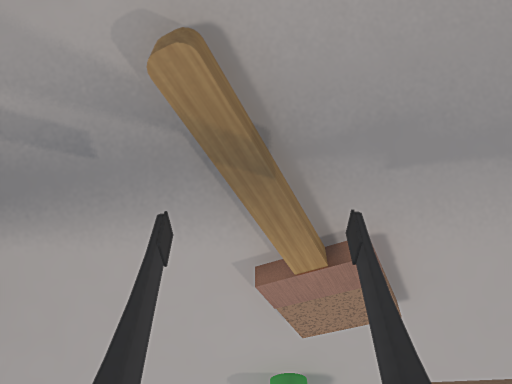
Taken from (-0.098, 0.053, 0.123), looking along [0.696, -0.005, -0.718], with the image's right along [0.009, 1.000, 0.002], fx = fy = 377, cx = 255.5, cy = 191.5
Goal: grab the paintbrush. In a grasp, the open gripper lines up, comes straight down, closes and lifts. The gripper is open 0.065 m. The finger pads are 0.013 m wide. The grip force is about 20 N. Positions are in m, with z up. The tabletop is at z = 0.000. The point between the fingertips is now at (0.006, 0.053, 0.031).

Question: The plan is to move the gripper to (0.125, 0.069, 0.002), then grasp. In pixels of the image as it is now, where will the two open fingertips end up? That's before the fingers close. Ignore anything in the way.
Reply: (233, 312) and (334, 311)

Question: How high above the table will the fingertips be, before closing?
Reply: 0.002 m

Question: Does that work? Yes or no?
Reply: No
